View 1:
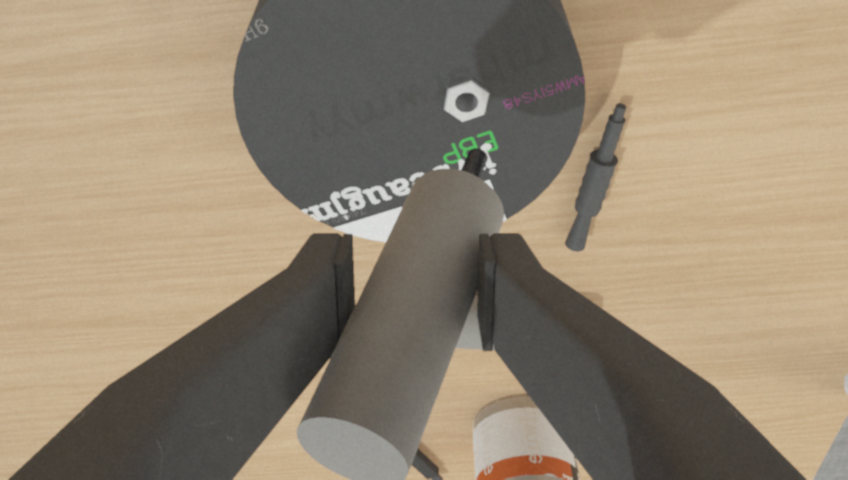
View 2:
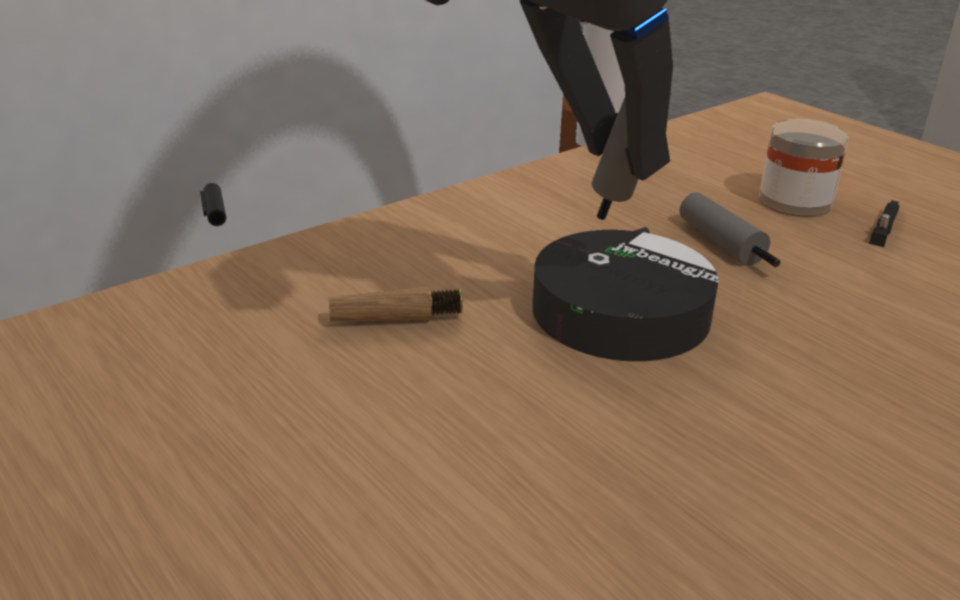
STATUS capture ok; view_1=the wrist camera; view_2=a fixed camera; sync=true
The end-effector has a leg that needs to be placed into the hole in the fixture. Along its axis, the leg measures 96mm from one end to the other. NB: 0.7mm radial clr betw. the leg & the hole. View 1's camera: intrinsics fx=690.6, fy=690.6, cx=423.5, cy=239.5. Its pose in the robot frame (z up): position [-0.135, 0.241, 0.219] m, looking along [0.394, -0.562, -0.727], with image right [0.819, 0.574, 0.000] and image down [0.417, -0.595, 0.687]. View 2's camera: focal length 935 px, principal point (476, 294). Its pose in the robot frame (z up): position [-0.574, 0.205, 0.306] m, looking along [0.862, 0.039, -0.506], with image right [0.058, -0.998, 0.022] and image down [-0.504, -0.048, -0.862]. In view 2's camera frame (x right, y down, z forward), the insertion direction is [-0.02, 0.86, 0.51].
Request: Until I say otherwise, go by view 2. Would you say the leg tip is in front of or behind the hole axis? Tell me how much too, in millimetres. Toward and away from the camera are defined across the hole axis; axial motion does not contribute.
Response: 1.9 mm behind
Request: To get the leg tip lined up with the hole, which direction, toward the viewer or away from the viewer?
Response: toward
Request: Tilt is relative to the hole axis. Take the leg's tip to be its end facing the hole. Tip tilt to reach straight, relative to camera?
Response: 13° toward the camera.
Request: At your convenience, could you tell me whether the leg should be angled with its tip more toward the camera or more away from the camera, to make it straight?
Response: Toward
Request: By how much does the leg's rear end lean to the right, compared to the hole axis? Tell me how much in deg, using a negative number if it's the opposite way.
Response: 12
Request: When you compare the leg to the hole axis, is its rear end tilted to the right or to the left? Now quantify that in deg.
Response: 12 degrees right
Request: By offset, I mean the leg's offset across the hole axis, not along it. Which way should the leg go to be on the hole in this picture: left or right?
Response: right
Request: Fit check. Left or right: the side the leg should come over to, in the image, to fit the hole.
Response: Right
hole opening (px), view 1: (466, 102)
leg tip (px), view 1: (478, 156)
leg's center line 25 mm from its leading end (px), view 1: (454, 212)
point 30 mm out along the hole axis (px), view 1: (471, 160)
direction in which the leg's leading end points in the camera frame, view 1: [0.30, -0.67, 0.68]
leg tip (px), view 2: (601, 216)
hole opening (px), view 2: (598, 258)
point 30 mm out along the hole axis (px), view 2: (603, 214)
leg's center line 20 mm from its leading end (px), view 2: (610, 191)
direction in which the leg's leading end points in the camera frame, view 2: [-0.20, 0.69, 0.69]
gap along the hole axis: 27.3 mm
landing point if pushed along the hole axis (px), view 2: (597, 256)
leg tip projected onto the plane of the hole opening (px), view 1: (473, 103)
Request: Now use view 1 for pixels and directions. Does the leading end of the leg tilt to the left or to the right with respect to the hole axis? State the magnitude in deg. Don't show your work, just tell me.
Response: 18 degrees right
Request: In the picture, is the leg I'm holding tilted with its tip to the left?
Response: No
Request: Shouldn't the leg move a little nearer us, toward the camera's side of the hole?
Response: Yes
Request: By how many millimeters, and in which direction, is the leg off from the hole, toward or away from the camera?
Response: 0.7 mm away from the camera
